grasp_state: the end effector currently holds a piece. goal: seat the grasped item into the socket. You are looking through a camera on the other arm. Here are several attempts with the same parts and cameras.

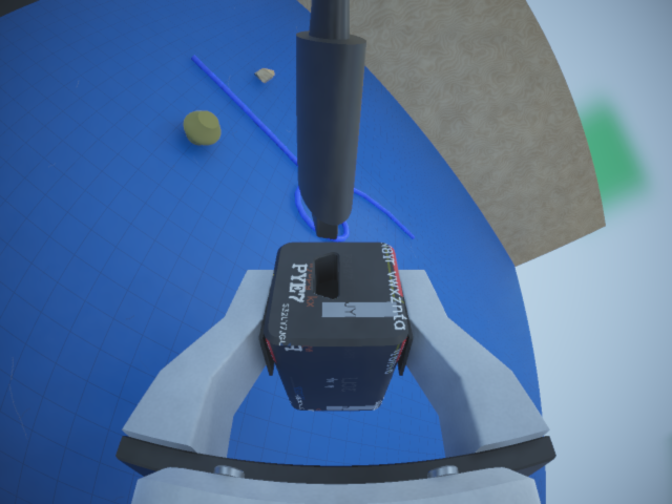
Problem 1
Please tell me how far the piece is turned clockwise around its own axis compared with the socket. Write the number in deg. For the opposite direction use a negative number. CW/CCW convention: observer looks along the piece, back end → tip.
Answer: -11
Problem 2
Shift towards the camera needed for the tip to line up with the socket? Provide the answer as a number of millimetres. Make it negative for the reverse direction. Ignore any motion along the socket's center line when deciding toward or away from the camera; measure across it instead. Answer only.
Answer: +7

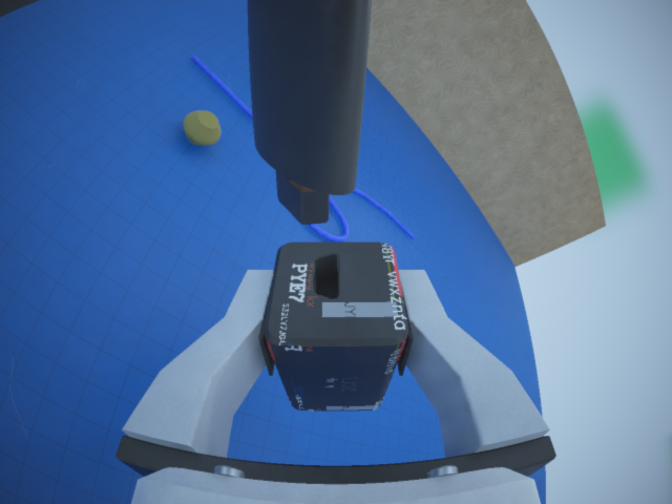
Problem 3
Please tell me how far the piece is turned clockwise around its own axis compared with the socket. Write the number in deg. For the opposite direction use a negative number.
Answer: -35
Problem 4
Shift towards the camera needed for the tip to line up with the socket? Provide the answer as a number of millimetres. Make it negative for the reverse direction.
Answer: -5

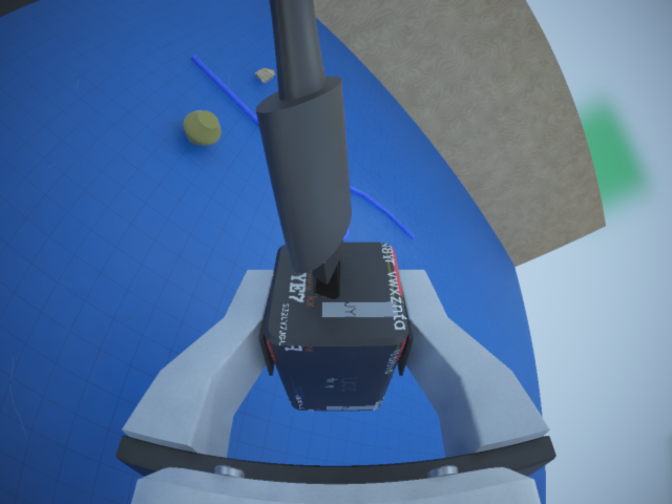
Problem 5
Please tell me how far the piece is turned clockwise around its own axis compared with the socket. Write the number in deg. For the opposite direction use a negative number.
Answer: +18
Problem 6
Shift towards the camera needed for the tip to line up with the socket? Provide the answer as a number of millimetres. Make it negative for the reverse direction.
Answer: +2

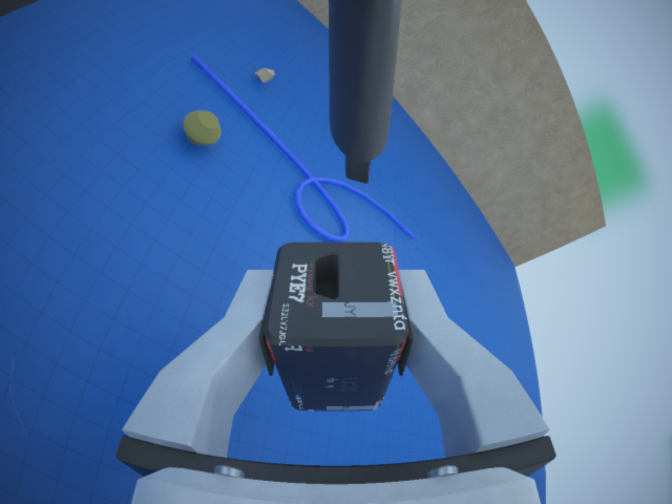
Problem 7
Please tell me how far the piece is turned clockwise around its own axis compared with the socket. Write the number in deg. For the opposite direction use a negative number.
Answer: 0
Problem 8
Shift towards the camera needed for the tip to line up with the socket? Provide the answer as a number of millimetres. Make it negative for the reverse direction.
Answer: +8

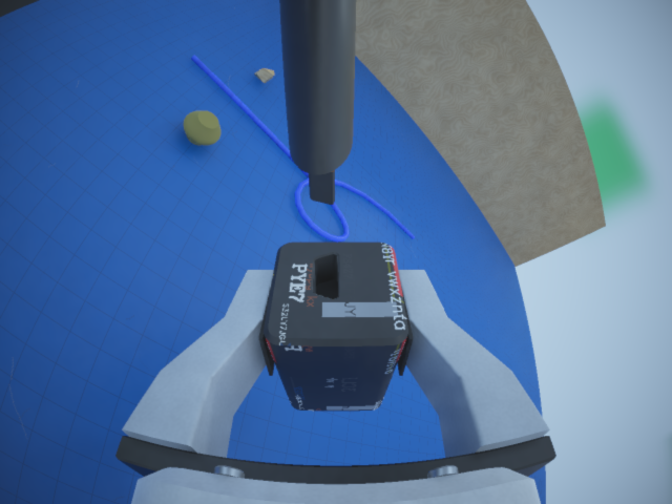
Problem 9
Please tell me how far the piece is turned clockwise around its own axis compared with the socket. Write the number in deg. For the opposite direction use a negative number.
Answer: 0
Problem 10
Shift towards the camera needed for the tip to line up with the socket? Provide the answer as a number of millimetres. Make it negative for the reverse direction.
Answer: 0

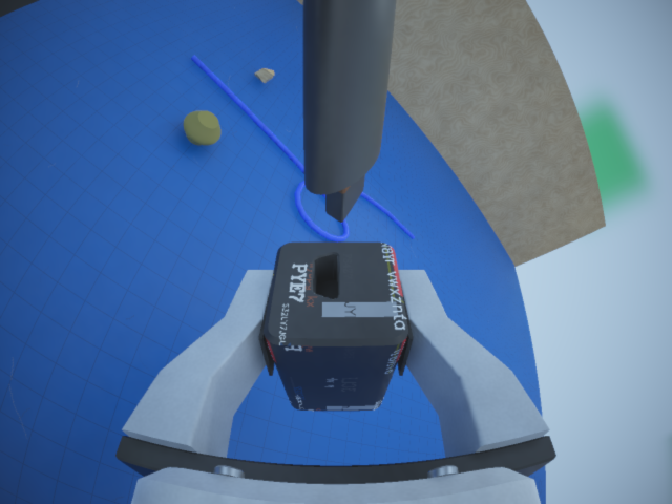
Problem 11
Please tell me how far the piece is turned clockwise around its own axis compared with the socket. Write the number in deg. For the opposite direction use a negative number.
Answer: +22
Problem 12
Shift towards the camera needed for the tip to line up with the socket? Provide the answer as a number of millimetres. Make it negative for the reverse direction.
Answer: +2

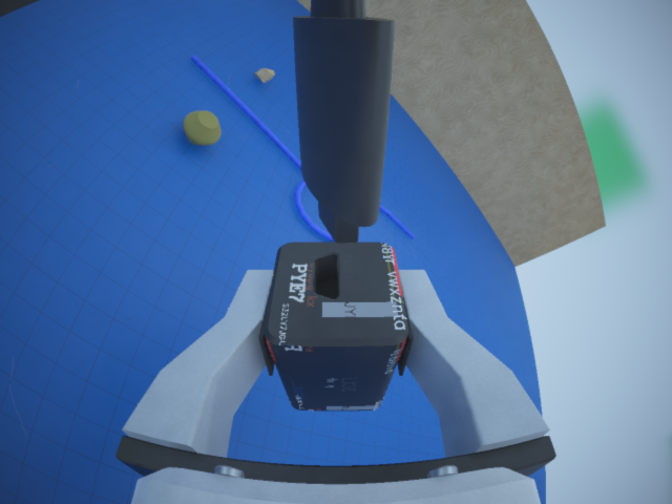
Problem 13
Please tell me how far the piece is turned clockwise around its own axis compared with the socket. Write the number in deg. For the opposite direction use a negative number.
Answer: -24
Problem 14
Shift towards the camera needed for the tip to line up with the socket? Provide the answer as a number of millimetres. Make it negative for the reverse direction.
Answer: +1

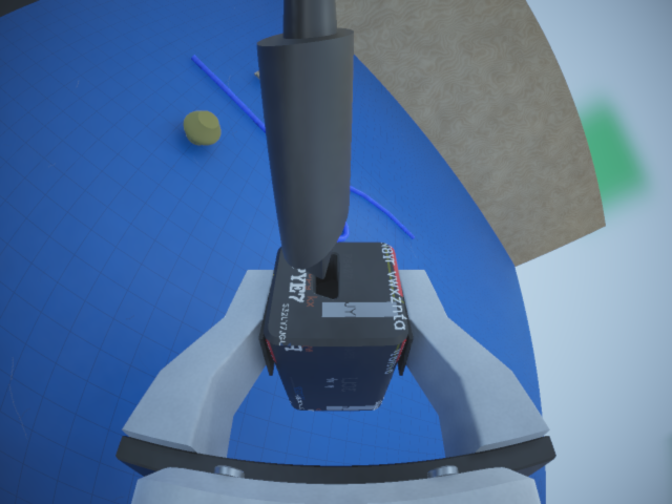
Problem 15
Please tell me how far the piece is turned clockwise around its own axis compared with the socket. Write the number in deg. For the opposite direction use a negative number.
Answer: +10
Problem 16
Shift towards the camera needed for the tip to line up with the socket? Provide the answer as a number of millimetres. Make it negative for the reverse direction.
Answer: -6
